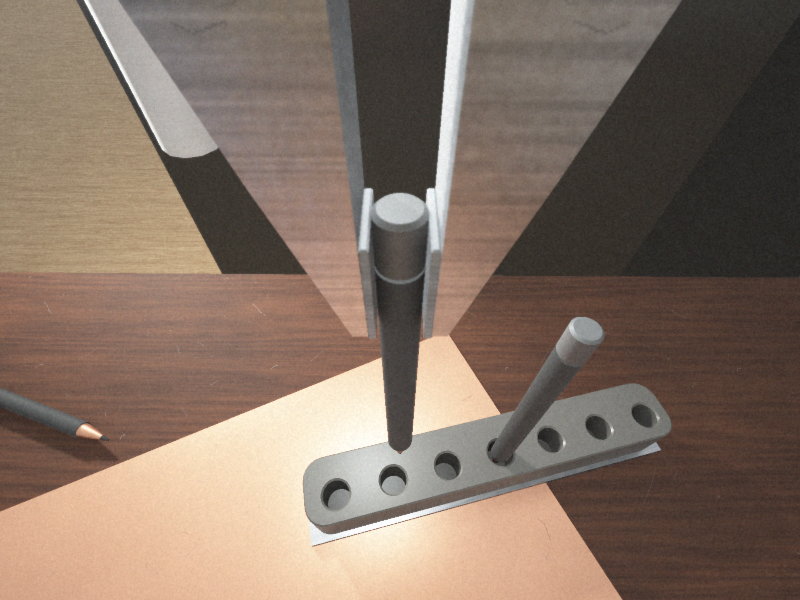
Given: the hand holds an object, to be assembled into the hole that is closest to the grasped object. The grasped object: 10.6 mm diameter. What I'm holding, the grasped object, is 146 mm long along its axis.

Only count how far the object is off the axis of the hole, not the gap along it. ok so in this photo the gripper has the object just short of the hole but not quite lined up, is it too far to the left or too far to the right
too far to the right

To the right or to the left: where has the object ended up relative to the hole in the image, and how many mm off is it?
To the right, 3.3 mm

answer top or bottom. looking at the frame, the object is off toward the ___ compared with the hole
top
